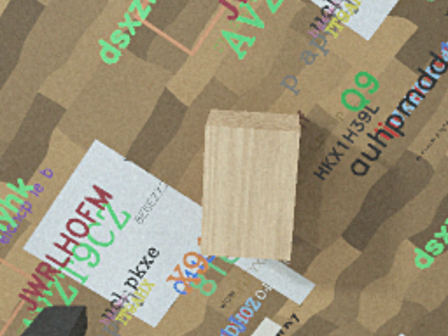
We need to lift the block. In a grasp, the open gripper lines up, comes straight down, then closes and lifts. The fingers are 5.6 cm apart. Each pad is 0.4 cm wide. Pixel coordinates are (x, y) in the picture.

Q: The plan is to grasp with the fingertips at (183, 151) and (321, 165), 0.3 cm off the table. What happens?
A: It's held firmly, and lifts cleanly.
